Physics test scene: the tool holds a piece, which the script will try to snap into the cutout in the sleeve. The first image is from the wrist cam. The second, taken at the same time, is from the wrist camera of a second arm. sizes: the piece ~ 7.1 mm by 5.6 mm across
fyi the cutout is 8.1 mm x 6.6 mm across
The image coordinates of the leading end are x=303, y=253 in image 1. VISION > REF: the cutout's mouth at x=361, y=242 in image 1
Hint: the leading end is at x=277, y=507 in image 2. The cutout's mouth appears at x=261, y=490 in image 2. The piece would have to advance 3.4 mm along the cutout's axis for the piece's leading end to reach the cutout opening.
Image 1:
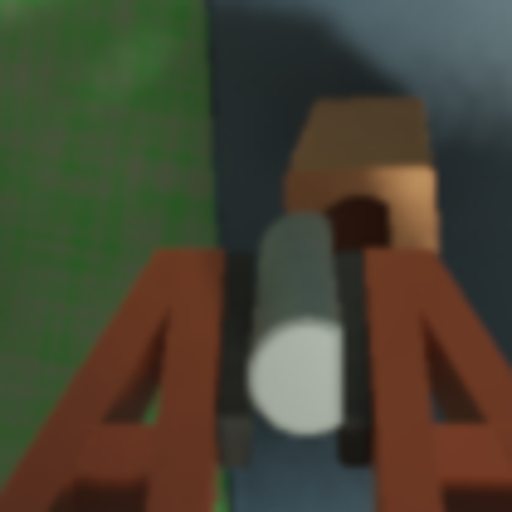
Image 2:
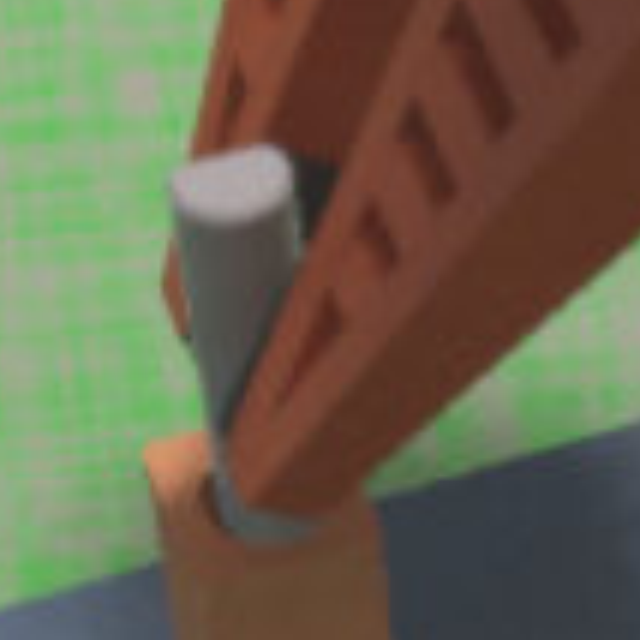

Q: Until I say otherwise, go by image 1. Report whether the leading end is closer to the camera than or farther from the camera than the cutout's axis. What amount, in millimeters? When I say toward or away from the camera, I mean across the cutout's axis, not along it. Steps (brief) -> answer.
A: Image 1: leading end at x=303, y=253, cutout at x=361, y=242
Image 2: leading end at x=277, y=507, cutout at x=261, y=490
Let g be the gap along the axis, d the offset away from image 1's camera, and s the offset to the right in image 1
s ≈ -4.5 mm
In image 1 it looks 1.4 mm out along the axis: 0.28 g + 0.96 d + 0.07 s = 1.4
In image 2 it looks -1.1 mm out along the axis: 0.66 g + 0.75 s = -1.1
Solving: g = 3.4 mm, d = 0.8 mm
Answer: 0.8 mm farther
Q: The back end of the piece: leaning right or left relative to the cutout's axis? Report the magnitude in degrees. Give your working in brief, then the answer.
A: Leading end at x=303, y=253
20 mm back along its center line: x=306, y=344
If it were straight, that would be at x=280, y=345
The difference has a component of 25.3 px right
At about 15.42 px/mm, that's 25.3 / 15.42 = 1.6 mm
Its back end leans asin(1.6 / 20) = 5° that way, so its leading end points left
Answer: 5 deg right
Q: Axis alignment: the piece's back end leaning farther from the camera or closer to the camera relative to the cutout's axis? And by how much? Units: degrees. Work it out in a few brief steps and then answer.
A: Leading end at x=303, y=253
20 mm back along its center line: x=306, y=344
If it were straight, that would be at x=280, y=345
The difference has a component of 5.9 px closer to the camera
At about 15.14 px/mm, that's 5.9 / 15.14 = 0.4 mm
Its back end leans asin(0.4 / 20) = 1° that way, so its leading end points farther from the camera
Answer: 1 deg closer
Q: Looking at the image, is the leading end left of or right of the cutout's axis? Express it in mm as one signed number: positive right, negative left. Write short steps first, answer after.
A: Leading end at x=303, y=253, cutout at x=361, y=242
Gap along the axis ≈ 3.4 mm
Pushed straight in, it lands at x=306, y=241
Its miss has a component of 54.1 px left
Scale that way ≈ 11.94 px/mm
Offset = 54.1 / 11.94 = 4.5 mm
Answer: -4.5
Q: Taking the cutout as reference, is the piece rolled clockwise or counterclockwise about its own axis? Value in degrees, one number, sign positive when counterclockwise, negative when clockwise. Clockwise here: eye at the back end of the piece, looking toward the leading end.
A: -2
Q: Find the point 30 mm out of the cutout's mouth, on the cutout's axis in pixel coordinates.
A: x=347, y=388
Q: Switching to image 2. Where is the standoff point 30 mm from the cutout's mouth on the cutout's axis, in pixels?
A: x=215, y=128
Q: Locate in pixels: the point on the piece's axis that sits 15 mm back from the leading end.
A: x=249, y=321
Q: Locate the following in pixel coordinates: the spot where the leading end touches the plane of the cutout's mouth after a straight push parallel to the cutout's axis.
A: x=281, y=544
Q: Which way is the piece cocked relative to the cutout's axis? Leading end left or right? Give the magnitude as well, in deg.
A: 1 deg right
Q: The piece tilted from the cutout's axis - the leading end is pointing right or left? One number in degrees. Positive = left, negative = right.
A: -1
